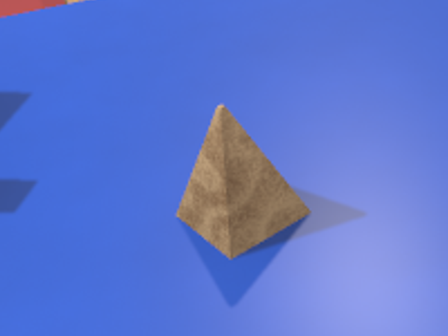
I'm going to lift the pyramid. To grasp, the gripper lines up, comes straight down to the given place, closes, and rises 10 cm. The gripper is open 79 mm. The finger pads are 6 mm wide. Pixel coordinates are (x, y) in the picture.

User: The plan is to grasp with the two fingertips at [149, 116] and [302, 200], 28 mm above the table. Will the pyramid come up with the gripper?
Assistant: Yes
